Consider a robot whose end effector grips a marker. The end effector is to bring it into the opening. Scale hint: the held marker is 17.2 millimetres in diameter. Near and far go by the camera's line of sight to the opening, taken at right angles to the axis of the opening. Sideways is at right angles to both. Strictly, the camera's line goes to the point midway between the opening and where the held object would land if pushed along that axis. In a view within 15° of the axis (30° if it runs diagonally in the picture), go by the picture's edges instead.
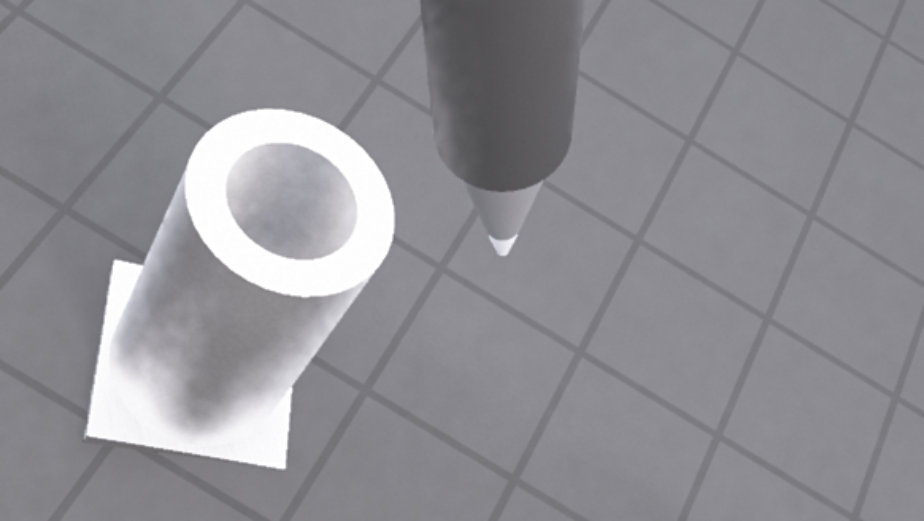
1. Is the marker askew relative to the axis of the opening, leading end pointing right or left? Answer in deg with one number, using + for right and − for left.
16.6
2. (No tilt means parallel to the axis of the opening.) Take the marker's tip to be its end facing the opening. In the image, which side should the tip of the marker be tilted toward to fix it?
Left
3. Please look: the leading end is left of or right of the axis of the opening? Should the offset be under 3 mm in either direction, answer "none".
right
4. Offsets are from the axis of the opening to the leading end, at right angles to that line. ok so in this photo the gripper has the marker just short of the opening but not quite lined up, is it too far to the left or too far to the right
too far to the right
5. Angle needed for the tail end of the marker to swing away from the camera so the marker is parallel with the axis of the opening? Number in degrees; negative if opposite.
19.8
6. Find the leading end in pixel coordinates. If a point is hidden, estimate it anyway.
(502, 250)
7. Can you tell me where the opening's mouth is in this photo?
(292, 200)
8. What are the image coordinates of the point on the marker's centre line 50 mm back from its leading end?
(502, 85)
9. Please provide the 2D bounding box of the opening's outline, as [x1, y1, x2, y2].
[225, 142, 357, 260]
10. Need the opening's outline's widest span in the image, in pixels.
139 px
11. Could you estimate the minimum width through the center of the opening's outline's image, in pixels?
111 px
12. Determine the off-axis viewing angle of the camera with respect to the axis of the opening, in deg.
35.8°
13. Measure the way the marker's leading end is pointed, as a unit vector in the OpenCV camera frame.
[0.00, 0.35, 0.94]
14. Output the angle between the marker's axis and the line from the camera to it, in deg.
22.6°
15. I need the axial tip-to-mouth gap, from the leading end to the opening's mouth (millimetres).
2 mm
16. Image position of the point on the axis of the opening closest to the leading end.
(297, 192)
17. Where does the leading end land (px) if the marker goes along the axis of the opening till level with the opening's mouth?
(497, 257)
